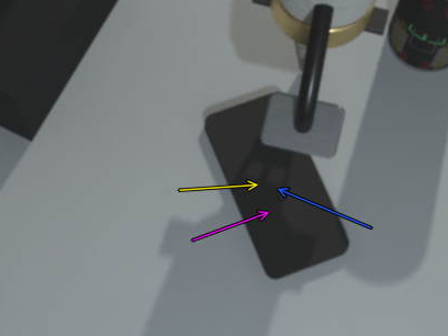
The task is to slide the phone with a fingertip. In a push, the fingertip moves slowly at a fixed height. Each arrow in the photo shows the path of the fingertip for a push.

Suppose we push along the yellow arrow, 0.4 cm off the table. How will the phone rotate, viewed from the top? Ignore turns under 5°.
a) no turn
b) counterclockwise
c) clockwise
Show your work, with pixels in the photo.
The push goes from (179, 190) to (256, 184).
In the photo, it goes mostly right.
The center of mass is at (274, 183).
The push's line passes through the center of mass.
Pushing right, through the center of mass, slides it with almost no turn.
Answer: a
